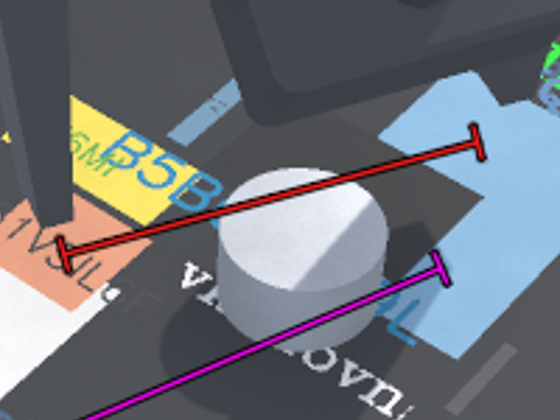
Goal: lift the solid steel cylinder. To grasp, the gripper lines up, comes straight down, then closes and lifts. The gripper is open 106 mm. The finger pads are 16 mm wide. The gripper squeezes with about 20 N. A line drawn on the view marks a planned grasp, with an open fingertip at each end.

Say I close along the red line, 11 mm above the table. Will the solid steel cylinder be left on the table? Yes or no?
Yes
